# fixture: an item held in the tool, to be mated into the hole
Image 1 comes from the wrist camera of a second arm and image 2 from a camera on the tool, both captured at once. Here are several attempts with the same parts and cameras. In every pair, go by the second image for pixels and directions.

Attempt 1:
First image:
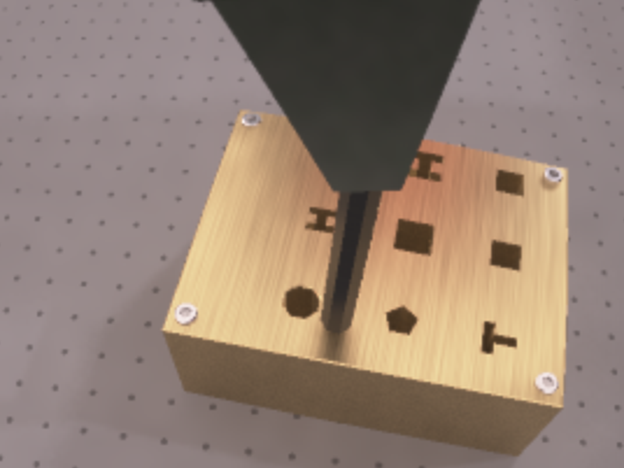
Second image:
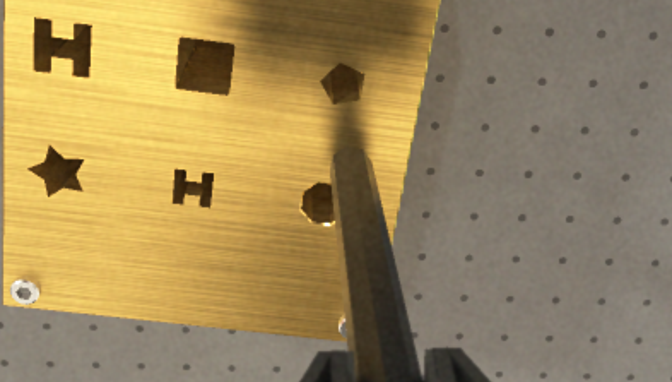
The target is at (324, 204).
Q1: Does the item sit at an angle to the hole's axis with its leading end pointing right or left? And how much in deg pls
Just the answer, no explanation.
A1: left, 1°

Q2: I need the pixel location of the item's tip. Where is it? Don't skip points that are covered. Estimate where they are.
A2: (350, 165)

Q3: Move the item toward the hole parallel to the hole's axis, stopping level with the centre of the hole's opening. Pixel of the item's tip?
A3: (350, 162)

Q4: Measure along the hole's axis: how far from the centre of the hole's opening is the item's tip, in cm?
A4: 0.11 cm

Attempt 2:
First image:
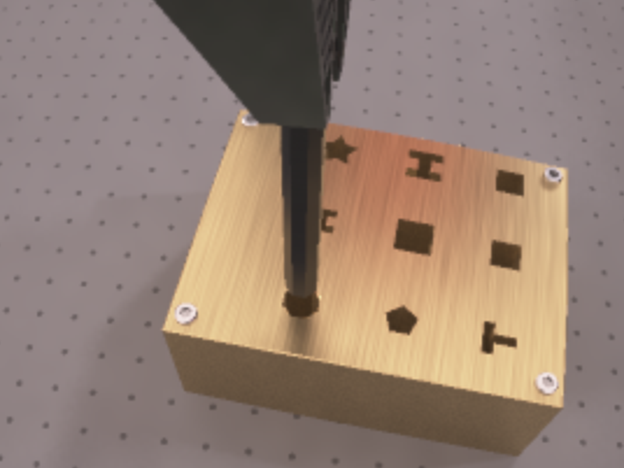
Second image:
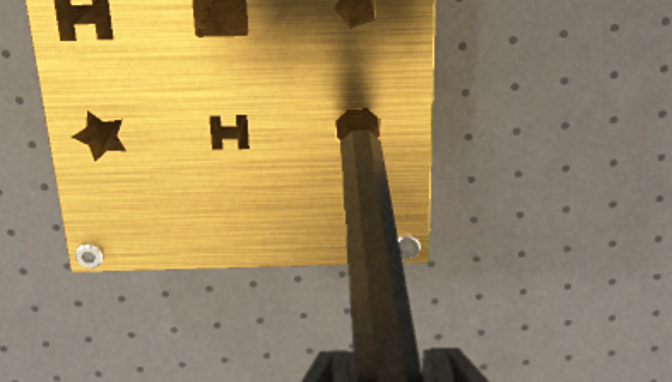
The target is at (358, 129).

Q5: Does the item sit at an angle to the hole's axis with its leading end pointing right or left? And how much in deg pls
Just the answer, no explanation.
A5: 0°

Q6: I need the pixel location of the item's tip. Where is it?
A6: (360, 147)

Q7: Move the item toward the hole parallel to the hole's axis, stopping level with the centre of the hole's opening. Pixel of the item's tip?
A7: (358, 129)

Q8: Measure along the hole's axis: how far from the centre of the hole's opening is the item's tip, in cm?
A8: 0.92 cm

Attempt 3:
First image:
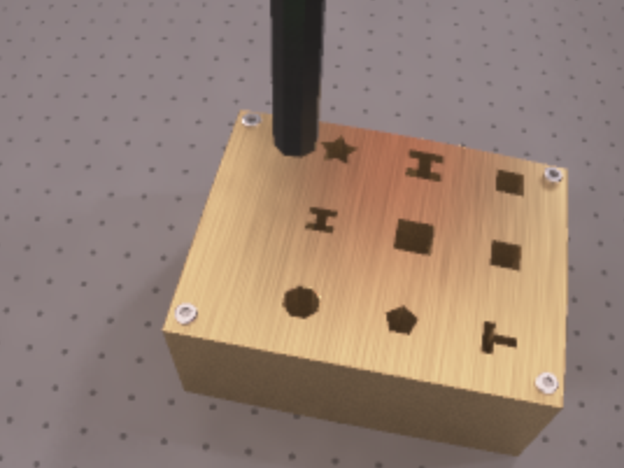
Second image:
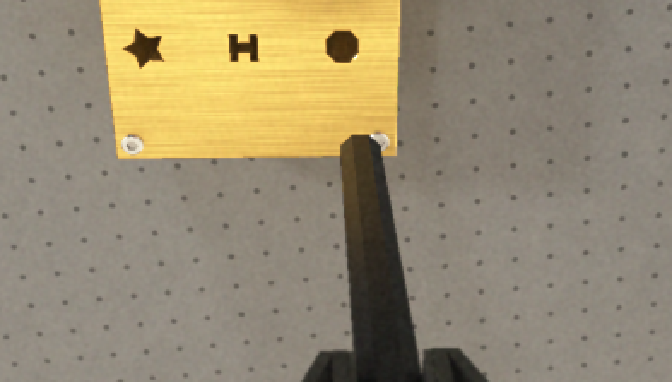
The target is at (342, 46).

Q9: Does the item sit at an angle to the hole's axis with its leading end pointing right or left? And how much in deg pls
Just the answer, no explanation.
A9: 0°

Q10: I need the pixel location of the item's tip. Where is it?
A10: (360, 151)

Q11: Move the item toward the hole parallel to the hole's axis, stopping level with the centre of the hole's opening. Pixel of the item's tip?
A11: (348, 50)

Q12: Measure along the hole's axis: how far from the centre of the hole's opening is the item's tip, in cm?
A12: 6.50 cm
